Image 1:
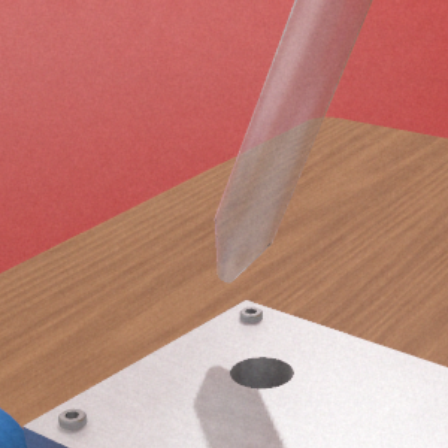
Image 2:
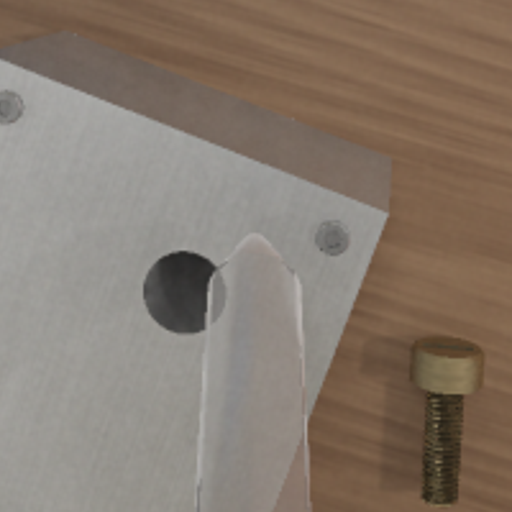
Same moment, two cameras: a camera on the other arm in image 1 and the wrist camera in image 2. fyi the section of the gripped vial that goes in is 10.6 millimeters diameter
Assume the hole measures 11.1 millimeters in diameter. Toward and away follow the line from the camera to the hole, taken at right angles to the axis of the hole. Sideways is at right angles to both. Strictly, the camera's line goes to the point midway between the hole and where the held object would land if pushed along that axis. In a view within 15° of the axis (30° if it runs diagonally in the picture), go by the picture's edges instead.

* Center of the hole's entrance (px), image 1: (262, 372)
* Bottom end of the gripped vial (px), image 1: (224, 278)
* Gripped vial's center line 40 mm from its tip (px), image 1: (314, 49)
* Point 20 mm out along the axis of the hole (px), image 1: (259, 261)
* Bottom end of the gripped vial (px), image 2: (254, 242)
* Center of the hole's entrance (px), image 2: (184, 292)
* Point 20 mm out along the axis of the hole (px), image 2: (154, 341)
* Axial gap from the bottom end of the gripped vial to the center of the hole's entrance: 11.4 mm
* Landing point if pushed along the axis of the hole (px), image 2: (265, 221)
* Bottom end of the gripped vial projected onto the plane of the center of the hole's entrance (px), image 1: (227, 337)
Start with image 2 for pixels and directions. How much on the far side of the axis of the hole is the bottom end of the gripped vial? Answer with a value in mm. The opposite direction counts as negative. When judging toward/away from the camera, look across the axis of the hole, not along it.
-13.7
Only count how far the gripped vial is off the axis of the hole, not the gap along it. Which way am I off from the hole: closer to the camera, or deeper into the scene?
Closer to the camera.
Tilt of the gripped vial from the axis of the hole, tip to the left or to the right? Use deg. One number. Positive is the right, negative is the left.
-16
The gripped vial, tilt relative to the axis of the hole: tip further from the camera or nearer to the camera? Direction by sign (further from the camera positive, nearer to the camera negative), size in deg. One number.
-16
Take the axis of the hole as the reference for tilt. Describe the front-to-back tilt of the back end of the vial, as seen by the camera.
Leaning away from the camera
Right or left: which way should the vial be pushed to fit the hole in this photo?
It should be pushed to the left.
